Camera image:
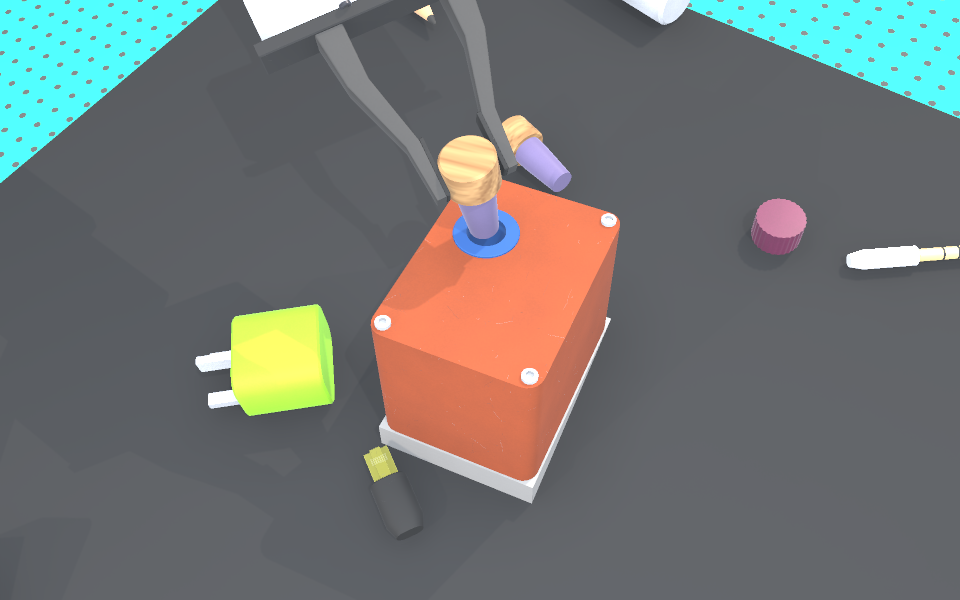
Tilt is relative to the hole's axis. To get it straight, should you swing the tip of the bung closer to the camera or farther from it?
closer
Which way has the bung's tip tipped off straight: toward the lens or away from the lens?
Away from the lens, by 8°.
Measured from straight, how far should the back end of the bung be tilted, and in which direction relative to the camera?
8°, away from the camera
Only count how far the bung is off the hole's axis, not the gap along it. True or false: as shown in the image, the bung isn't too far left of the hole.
False
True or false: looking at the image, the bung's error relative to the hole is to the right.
False
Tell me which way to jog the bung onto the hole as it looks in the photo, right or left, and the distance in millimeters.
Right, 1 millimeter
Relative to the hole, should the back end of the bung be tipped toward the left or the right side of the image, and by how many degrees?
Toward the right side, 8 degrees
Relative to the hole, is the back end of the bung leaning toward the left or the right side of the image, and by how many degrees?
Toward the left side, 8 degrees
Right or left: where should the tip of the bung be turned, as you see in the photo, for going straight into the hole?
left
